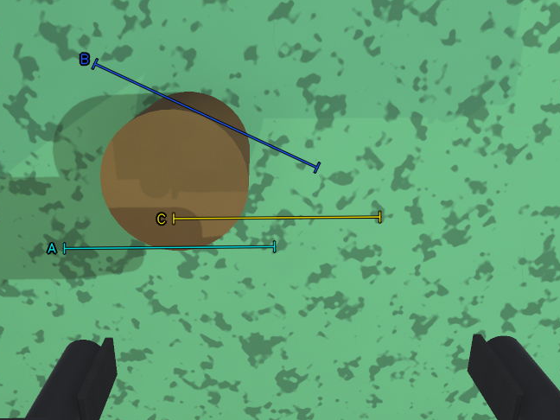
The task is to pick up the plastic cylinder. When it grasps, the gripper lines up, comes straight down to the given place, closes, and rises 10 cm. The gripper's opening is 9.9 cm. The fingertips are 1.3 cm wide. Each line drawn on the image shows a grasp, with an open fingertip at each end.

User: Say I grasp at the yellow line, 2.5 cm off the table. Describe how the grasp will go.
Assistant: A finger hits the plastic cylinder on the way in.
